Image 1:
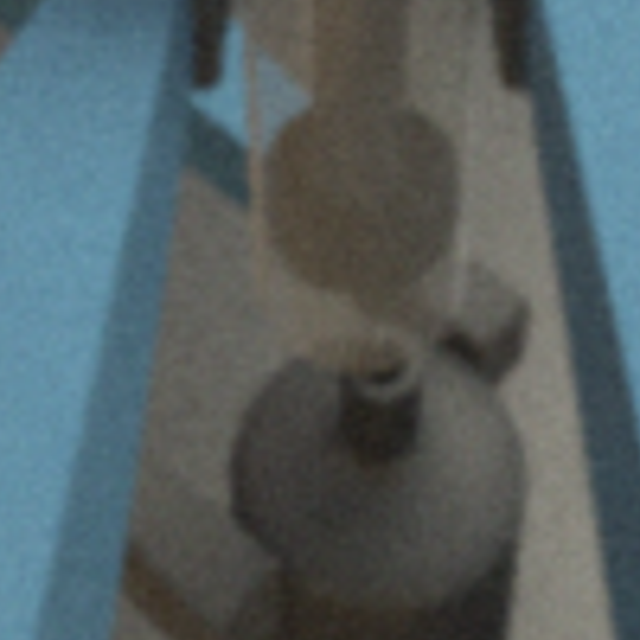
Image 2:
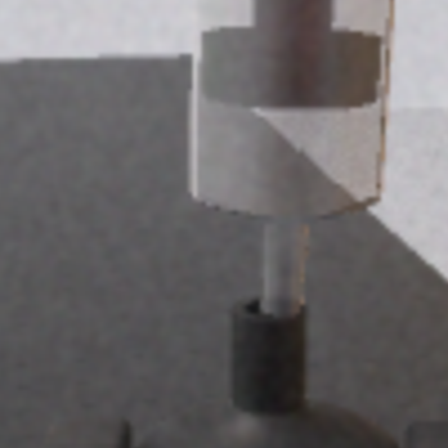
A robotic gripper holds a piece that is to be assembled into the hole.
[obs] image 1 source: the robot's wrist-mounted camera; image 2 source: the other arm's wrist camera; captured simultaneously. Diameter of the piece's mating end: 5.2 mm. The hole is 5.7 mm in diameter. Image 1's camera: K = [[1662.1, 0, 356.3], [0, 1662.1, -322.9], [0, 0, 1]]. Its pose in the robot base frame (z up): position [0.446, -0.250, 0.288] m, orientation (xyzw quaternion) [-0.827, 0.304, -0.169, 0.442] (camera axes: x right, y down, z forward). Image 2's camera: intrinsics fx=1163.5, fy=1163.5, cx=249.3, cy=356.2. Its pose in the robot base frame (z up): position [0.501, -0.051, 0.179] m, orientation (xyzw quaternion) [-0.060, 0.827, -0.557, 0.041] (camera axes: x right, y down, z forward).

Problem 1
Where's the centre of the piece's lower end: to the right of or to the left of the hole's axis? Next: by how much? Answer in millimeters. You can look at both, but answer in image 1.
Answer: 2.1 mm left
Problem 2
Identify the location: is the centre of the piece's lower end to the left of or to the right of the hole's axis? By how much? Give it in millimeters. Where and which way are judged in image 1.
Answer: 2.1 mm left
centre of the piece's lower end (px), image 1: (360, 358)
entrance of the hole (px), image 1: (381, 360)
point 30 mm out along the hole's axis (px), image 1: (387, 165)
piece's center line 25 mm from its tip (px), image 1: (360, 202)
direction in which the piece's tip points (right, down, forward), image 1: [0.00, 0.82, 0.57]
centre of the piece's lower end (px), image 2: (281, 310)
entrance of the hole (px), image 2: (269, 307)
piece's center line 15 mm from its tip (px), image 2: (286, 177)
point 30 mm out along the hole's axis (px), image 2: (270, 33)
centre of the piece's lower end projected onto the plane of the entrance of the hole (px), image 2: (281, 312)
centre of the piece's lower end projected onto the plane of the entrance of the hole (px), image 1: (360, 360)
